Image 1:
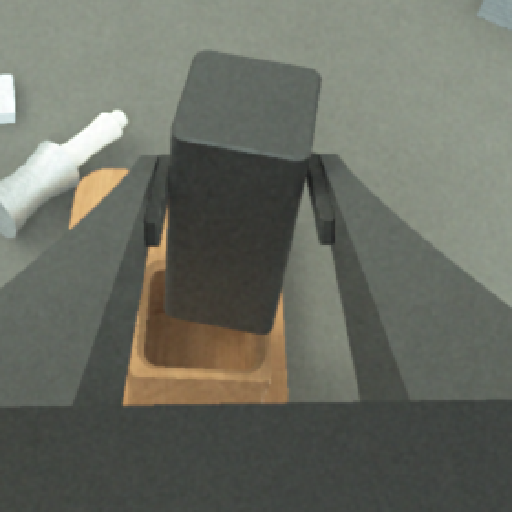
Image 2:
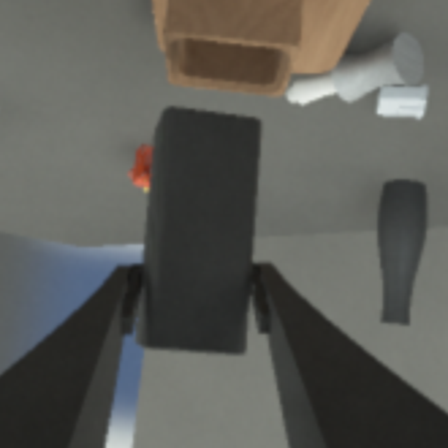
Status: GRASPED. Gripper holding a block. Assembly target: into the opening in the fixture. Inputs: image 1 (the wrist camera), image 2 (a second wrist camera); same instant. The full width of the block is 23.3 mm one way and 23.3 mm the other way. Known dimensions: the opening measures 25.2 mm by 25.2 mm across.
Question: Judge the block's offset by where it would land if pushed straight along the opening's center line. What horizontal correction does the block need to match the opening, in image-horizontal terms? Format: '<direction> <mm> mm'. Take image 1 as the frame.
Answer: left 4 mm
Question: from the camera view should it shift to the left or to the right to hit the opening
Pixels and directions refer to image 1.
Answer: to the left
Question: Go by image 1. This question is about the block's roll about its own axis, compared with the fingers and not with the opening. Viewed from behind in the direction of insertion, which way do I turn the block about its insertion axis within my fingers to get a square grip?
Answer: Anticlockwise
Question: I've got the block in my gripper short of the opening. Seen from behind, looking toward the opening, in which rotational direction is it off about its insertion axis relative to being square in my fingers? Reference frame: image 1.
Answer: Clockwise
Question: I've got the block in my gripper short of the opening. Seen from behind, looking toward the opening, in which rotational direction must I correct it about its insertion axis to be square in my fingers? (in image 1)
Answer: Counter-clockwise
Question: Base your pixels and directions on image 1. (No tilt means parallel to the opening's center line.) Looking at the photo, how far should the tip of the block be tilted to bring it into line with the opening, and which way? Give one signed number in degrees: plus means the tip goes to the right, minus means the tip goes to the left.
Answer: -2°
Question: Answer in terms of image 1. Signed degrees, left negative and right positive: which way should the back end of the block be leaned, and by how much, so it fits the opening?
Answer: +2°
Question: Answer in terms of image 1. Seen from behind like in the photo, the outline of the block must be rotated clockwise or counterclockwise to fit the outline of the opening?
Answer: counterclockwise
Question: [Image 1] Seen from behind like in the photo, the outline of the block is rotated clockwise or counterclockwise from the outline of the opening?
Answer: clockwise
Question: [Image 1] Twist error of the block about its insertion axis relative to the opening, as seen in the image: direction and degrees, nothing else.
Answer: clockwise 10°
